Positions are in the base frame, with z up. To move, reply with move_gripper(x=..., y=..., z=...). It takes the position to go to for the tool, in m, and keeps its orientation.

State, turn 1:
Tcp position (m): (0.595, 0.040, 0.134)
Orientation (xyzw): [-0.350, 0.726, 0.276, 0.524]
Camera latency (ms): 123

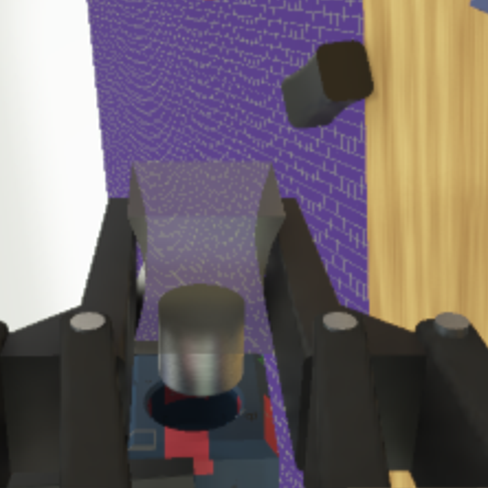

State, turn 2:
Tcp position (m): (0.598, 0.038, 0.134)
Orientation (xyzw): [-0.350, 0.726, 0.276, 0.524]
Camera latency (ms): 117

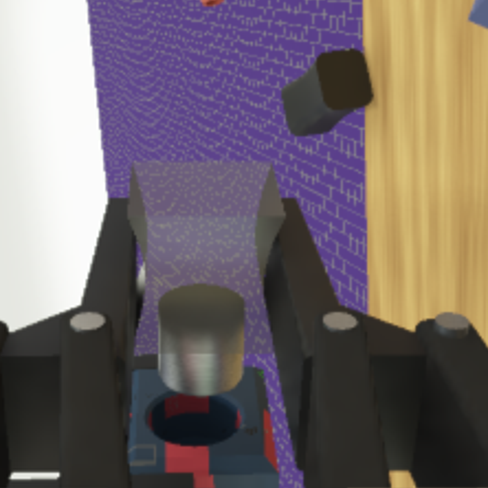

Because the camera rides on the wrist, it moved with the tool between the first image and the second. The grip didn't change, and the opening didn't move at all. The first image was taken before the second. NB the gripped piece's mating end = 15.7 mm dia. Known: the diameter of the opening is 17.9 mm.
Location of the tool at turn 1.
(0.595, 0.040, 0.134)

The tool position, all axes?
(0.598, 0.038, 0.134)
